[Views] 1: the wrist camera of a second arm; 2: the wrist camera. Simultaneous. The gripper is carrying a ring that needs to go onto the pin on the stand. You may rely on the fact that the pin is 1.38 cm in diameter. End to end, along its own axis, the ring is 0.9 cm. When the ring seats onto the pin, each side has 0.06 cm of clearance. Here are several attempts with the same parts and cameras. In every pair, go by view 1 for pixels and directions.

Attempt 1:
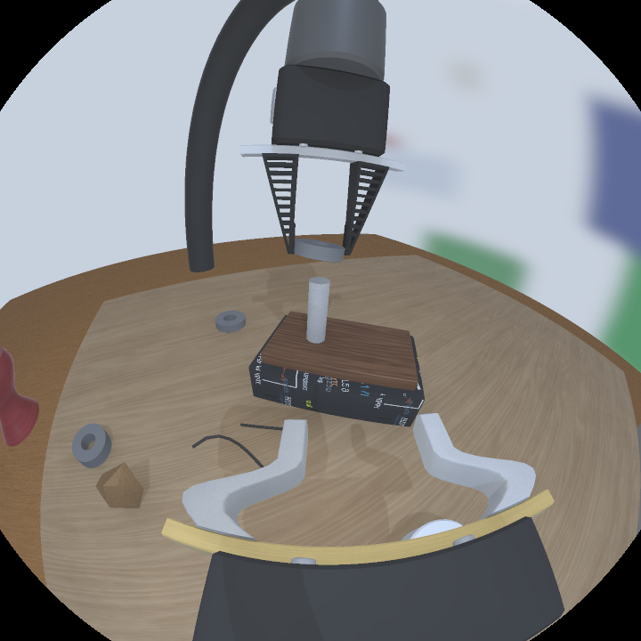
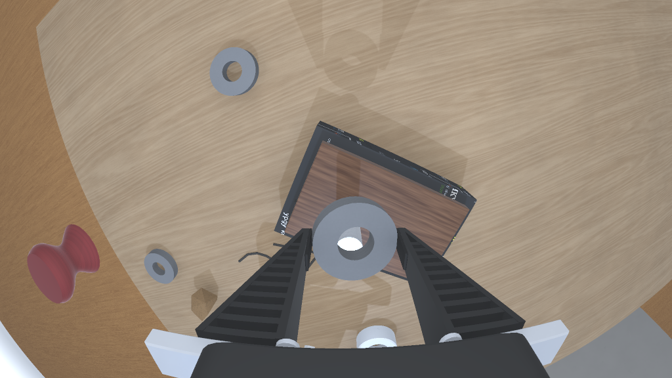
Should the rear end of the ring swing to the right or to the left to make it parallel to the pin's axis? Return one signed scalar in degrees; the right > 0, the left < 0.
-7
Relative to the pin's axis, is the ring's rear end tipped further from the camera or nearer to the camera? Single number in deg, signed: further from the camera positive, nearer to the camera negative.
5
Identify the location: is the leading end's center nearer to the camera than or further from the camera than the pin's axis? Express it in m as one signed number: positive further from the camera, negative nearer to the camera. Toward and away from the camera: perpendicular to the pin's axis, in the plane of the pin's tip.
0.0147
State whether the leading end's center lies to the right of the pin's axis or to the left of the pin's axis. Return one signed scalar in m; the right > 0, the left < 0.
-0.0023

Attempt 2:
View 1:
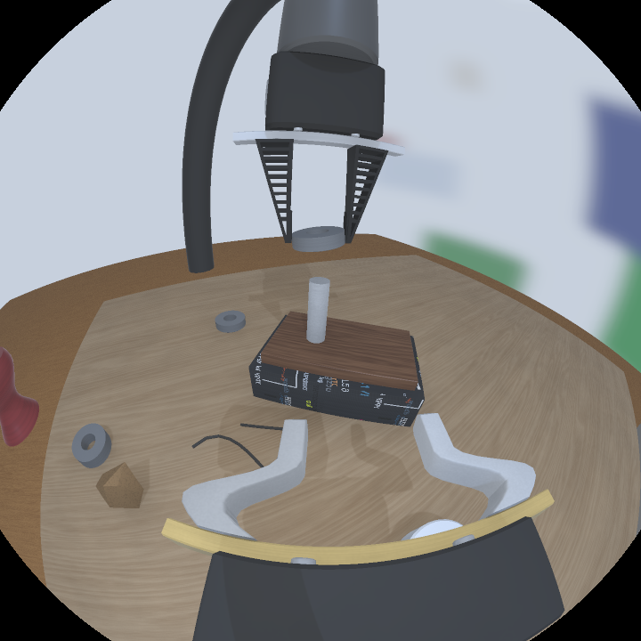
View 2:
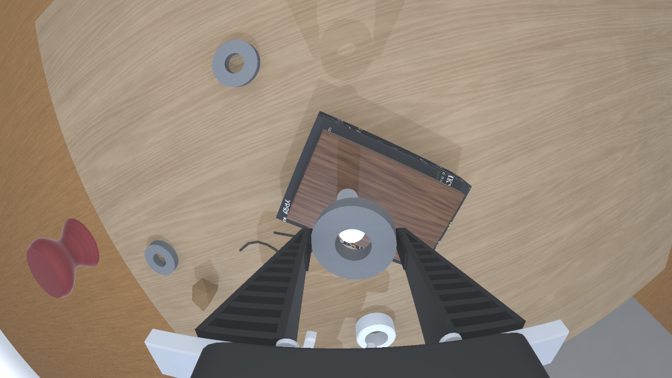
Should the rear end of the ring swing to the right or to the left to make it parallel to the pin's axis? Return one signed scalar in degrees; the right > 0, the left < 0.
9
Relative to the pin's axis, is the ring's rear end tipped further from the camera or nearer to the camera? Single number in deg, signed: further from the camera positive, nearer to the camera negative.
-3
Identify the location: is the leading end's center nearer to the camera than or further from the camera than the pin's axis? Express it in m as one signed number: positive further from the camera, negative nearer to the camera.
0.0097
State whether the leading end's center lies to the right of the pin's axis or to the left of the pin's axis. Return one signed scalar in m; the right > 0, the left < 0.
-0.0022

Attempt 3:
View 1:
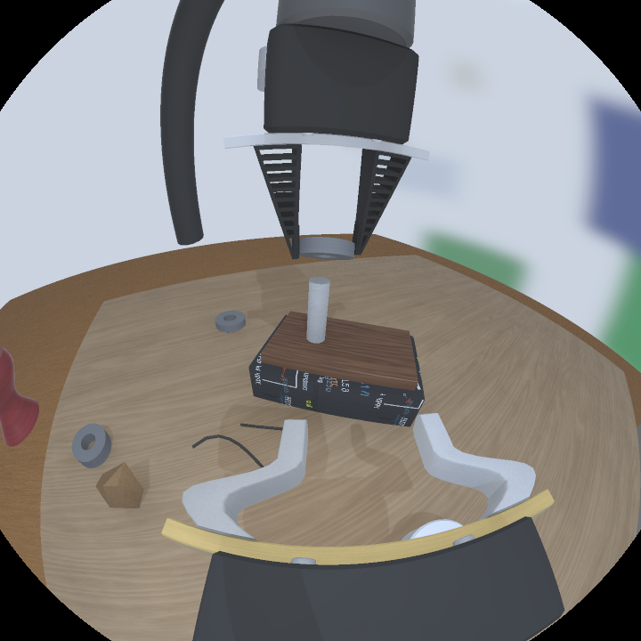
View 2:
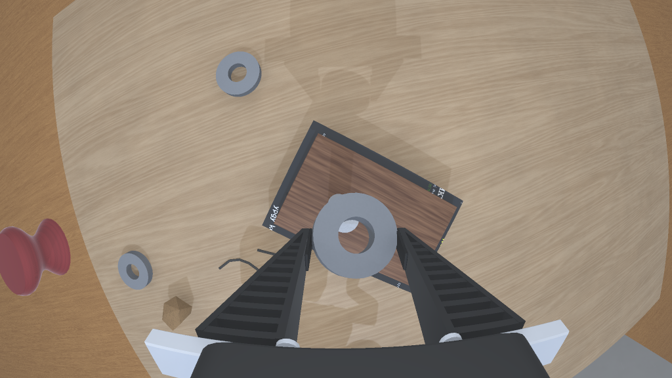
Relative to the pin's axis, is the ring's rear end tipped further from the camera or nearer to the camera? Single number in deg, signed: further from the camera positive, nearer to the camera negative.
21
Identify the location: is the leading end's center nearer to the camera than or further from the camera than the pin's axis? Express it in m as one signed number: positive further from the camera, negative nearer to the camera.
-0.0039
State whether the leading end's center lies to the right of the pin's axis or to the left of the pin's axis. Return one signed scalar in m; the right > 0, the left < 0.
0.0027

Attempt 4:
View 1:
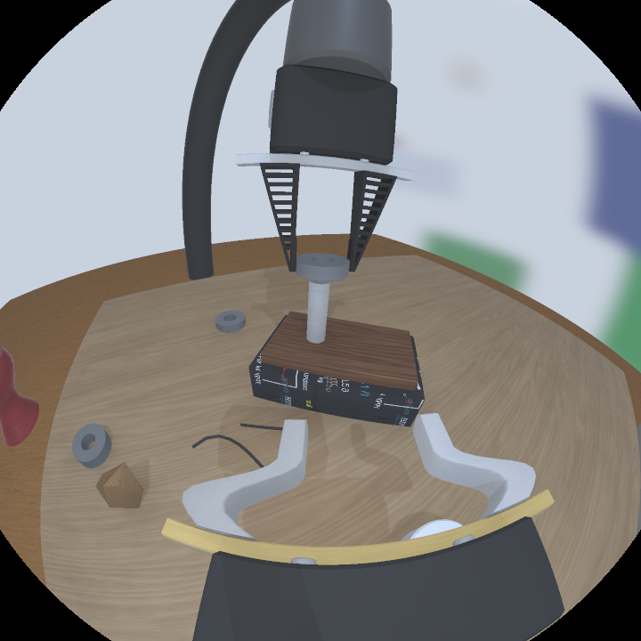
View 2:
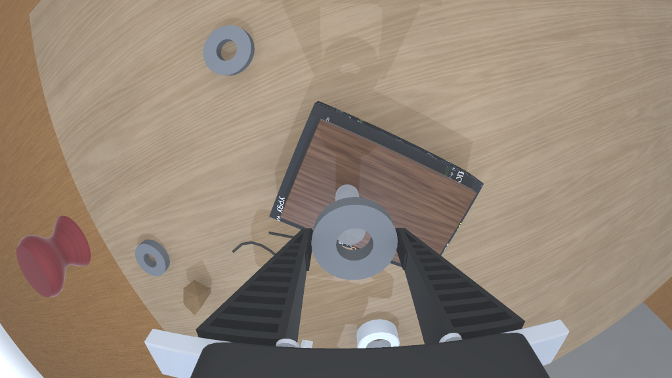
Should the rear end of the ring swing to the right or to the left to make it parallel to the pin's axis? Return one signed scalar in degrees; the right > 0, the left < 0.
0
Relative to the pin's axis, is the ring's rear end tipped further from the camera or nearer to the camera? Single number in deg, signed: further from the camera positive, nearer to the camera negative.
1
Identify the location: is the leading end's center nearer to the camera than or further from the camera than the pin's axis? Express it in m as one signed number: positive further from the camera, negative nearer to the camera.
0.0014
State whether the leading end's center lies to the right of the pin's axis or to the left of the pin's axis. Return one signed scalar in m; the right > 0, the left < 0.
0.0011
